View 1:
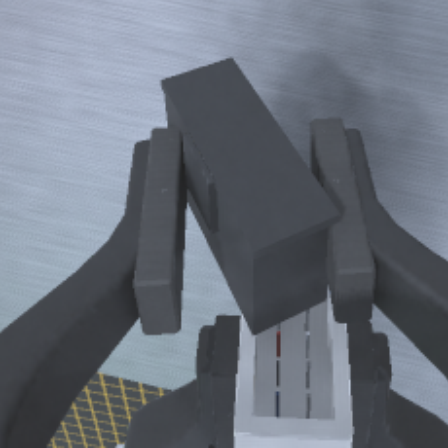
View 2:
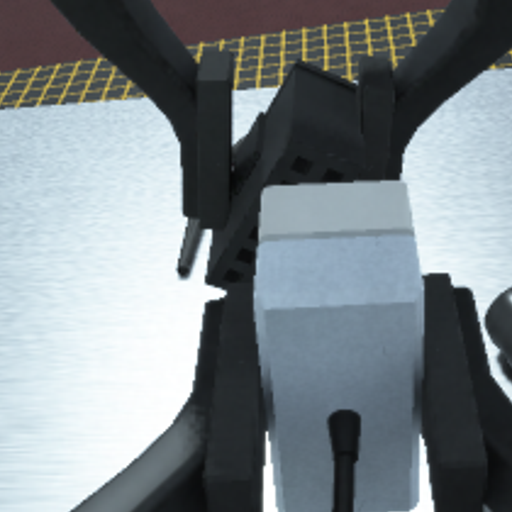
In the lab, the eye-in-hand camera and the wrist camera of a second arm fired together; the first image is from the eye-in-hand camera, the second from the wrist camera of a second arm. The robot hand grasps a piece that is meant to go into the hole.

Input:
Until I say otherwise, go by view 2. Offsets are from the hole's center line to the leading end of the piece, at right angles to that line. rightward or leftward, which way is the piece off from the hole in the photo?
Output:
leftward
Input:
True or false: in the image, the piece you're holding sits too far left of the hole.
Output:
True
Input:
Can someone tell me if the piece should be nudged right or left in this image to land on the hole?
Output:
It should be nudged right.
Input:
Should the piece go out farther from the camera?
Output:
No
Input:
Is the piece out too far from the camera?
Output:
Yes
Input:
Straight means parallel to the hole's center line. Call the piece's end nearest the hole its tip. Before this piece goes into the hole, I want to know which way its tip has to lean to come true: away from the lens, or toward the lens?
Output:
Toward the lens
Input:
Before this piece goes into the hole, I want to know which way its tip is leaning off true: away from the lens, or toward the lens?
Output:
Away from the lens
